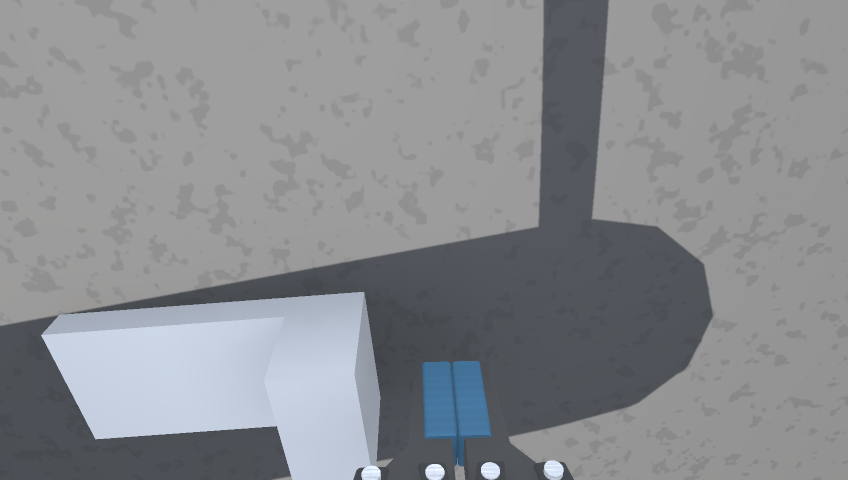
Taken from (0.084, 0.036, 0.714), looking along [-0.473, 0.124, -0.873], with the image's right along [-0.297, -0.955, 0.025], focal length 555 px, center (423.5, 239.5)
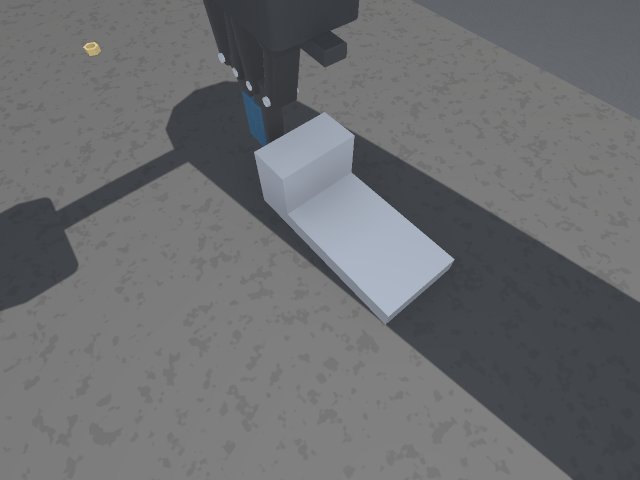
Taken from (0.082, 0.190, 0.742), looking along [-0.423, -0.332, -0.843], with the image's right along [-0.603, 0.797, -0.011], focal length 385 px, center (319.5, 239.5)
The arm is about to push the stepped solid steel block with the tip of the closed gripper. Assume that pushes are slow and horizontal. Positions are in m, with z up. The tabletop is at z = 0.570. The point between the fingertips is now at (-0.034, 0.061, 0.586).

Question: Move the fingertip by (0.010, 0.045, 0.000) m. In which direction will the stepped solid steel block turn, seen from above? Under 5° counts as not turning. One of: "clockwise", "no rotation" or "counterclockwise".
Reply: no rotation

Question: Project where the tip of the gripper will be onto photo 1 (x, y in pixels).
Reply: (302, 388)

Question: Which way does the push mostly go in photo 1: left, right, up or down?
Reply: left

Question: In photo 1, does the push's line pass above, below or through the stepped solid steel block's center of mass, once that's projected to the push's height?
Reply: Through it

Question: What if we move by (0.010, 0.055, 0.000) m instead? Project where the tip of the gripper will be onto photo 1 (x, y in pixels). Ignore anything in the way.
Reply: (272, 396)

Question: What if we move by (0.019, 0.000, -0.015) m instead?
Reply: (430, 300)
